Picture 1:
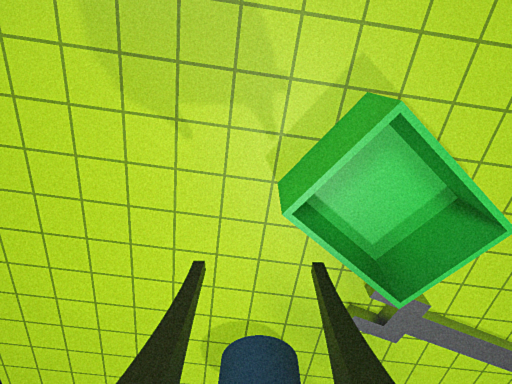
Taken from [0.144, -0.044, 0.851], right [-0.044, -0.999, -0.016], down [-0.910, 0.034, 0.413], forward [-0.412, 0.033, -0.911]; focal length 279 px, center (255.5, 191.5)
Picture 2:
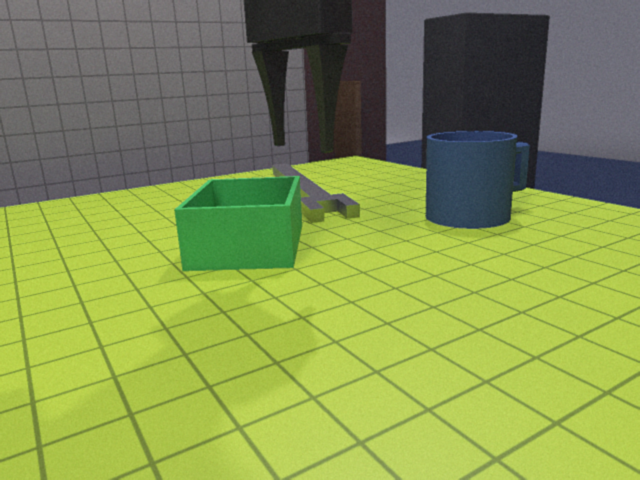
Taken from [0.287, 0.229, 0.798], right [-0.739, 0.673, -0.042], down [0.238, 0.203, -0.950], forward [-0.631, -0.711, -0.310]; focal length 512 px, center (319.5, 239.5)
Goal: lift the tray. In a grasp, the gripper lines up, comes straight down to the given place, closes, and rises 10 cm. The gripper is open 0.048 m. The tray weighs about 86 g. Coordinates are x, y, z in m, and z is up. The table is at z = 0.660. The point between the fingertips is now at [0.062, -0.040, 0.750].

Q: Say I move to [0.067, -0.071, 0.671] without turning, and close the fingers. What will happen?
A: It's held firmly, and lifts cleanly.

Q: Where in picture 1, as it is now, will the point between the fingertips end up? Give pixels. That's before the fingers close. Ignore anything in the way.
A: [304, 184]

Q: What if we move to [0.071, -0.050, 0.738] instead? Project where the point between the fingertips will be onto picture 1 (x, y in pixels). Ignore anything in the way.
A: [280, 233]

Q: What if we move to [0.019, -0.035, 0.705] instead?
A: [253, 273]

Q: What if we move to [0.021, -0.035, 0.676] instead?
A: [255, 246]

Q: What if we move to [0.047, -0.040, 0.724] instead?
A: [259, 256]
